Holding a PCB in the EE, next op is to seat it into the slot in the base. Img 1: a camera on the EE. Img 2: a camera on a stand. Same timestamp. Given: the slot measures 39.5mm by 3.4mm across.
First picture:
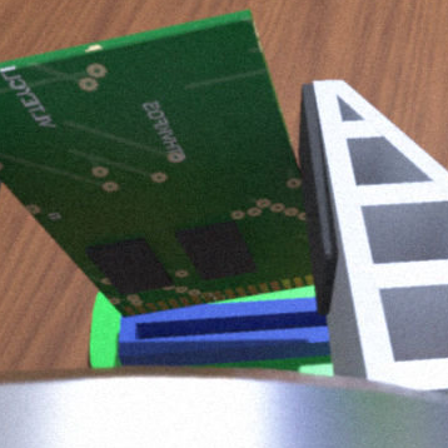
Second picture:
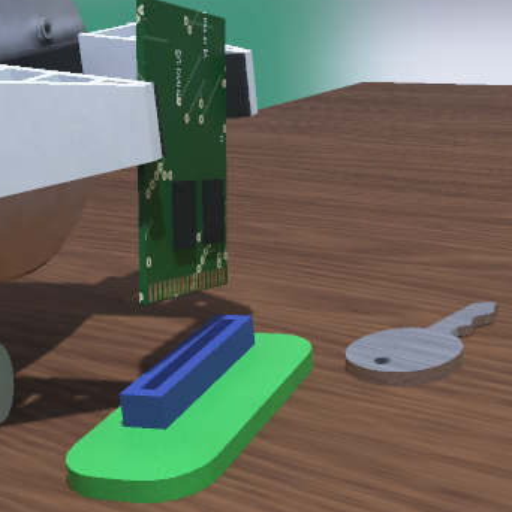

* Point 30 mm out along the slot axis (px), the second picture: (174, 217)
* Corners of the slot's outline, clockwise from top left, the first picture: (135, 323), (342, 308), (344, 325), (134, 340)
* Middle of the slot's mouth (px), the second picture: (191, 351)
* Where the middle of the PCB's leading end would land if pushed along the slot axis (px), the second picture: (193, 348)
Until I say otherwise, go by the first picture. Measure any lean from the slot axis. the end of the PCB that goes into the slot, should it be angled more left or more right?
left
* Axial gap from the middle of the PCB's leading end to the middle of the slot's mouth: 12.5 mm
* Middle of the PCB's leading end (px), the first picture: (226, 296)
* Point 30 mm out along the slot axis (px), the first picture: (234, 242)
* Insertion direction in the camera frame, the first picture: [-0.02, 0.61, 0.79]
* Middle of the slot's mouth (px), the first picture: (240, 324)
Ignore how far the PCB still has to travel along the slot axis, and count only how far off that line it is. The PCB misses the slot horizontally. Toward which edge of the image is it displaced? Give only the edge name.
left
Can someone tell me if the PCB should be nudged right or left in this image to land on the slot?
It should be nudged right.
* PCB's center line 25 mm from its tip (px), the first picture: (182, 221)
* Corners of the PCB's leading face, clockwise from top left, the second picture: (139, 304), (220, 283), (227, 284), (146, 305)
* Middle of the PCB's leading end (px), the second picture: (186, 293)
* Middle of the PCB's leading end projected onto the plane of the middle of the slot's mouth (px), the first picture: (230, 327)
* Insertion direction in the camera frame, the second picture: [0.07, 0.96, 0.25]
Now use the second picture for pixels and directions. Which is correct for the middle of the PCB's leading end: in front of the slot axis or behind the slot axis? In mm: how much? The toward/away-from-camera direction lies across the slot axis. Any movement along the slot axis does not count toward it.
Behind, 2.0 mm
